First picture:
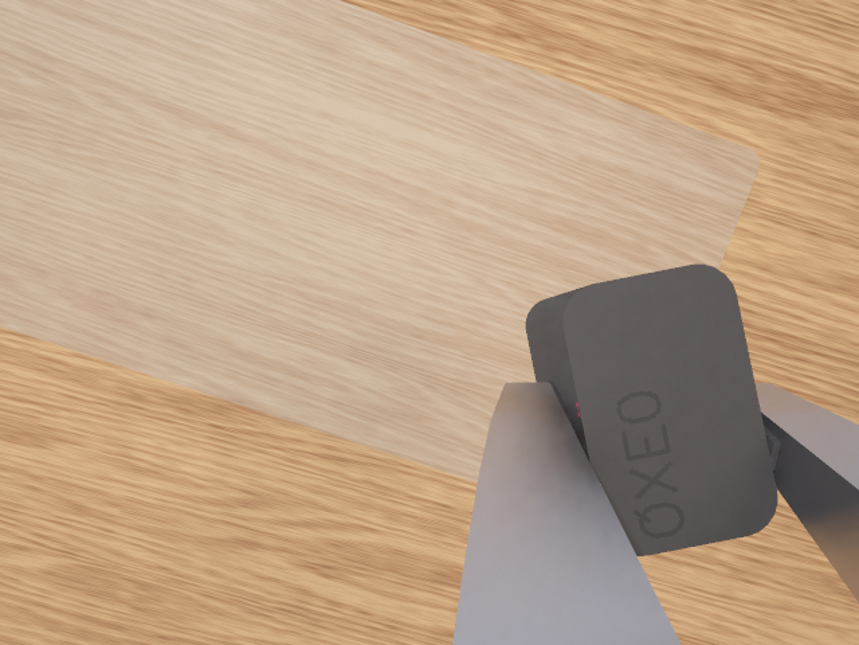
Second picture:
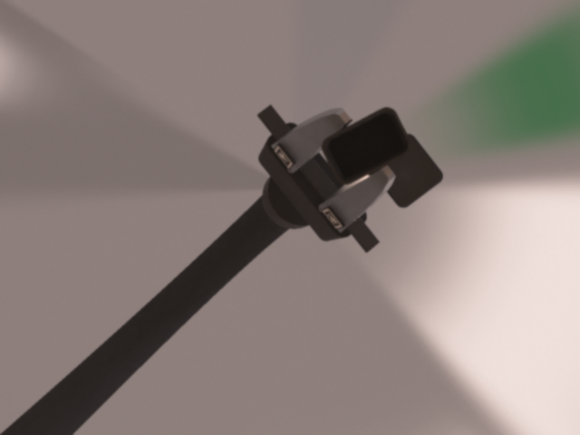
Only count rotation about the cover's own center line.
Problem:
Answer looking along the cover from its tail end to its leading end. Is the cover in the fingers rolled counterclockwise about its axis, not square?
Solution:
Yes

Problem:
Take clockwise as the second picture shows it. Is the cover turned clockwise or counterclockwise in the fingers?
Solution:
Clockwise

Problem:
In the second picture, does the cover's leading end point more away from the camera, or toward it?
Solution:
Toward

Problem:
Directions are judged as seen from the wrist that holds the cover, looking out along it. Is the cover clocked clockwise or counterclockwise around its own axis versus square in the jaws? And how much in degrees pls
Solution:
Counterclockwise, 11°
